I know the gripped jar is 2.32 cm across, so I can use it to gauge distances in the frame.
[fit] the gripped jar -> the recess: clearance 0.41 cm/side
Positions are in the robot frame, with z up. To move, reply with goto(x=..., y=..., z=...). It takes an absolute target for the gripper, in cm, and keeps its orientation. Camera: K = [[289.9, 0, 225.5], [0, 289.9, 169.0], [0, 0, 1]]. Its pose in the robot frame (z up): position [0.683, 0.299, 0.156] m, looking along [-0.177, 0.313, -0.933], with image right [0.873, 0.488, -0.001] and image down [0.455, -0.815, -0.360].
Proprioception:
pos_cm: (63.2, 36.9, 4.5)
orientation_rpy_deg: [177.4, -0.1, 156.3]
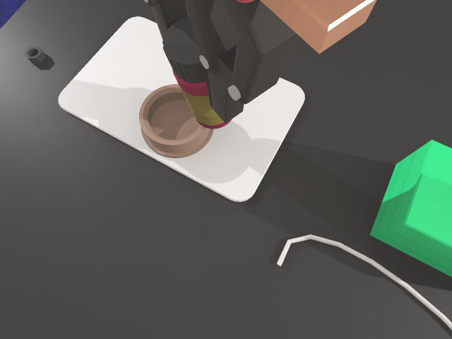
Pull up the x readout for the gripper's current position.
63.2 cm
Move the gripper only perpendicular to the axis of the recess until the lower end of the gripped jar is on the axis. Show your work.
Now at (63.2, 36.9, 4.5)
Move by (-2.0, -1.1, 0.0)
x: 63.2 - 2.0 = 61.2
y: 36.9 - 1.1 = 35.8
z: 4.5 + 0.0 = 4.5
So: goto(x=61.2, y=35.8, z=4.5)
